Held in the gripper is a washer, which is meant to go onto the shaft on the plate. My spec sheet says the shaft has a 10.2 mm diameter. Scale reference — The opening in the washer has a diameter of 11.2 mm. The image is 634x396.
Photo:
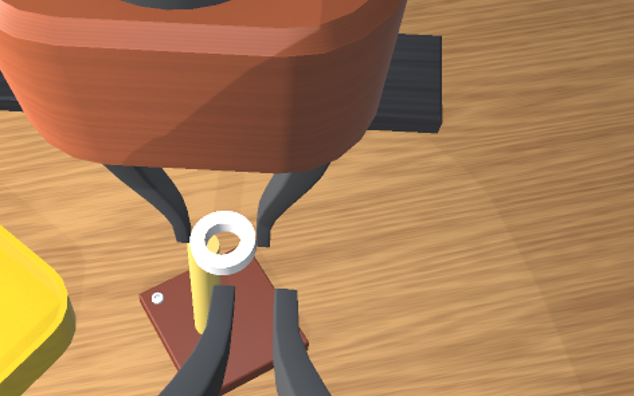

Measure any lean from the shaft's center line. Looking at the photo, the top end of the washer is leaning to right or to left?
left

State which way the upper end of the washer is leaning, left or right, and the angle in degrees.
Left, 5.6 degrees

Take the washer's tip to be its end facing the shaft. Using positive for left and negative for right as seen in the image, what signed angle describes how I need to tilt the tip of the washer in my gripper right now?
5.6°

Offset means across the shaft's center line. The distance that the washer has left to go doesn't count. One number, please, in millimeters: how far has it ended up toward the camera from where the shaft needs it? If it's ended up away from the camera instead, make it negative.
+4 mm

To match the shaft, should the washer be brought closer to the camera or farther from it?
Farther

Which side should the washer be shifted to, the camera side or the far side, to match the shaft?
The far side, 4 mm.

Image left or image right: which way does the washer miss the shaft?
Image right

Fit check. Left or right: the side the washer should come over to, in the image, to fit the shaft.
Left

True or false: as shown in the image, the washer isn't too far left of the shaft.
True
